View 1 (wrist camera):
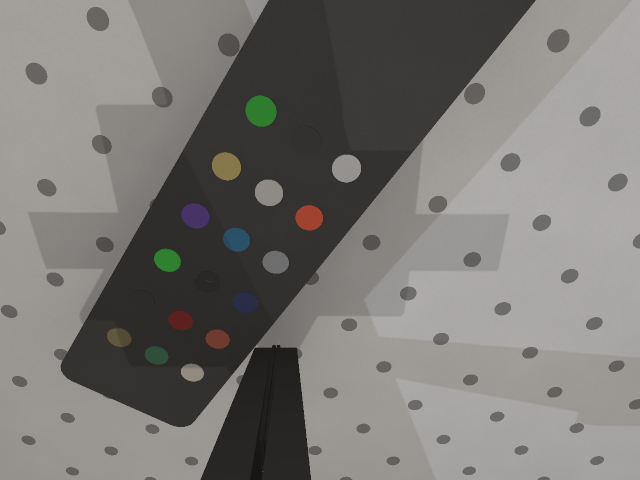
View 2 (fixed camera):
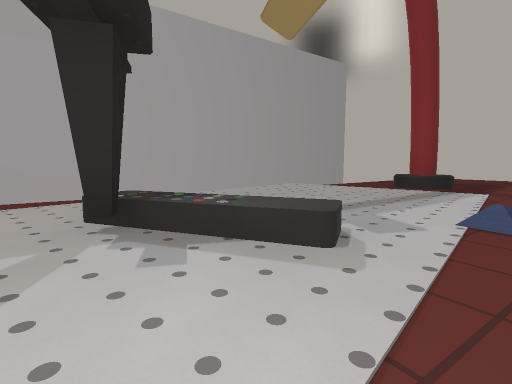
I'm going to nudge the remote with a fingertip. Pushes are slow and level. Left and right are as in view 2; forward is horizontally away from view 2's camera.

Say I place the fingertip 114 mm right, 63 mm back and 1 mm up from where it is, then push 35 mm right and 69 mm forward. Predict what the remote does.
It slides, and turns counterclockwise by about 25° (seen from above).
